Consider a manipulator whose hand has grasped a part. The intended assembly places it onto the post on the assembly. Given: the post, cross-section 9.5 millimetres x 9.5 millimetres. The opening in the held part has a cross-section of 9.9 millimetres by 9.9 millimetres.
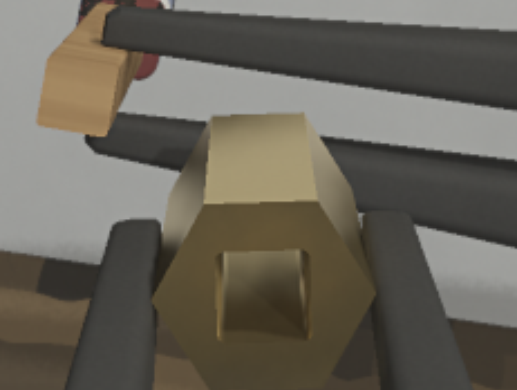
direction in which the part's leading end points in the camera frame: [0.00, -0.12, 0.99]
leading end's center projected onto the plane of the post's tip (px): (260, 182)
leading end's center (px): (260, 190)

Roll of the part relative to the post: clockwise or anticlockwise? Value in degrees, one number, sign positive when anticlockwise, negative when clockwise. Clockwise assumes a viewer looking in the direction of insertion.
11.9

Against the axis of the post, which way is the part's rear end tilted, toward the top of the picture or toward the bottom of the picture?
down

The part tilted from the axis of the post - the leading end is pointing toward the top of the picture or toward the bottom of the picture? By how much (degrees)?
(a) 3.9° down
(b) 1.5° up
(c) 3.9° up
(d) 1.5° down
c

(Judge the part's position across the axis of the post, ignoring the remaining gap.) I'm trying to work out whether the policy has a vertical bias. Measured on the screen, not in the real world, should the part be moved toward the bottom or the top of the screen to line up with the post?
Top

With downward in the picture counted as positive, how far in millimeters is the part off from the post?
+11.4 mm
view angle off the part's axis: 18.0°
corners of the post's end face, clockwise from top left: (47, 54), (119, 67), (106, 138), (35, 125)

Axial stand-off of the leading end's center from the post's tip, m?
Can't tell exactly when looking along the axis: about 0.0000 to 0.0090 m. A look from the side would help.
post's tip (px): (77, 96)
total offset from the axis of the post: 0.0266 m
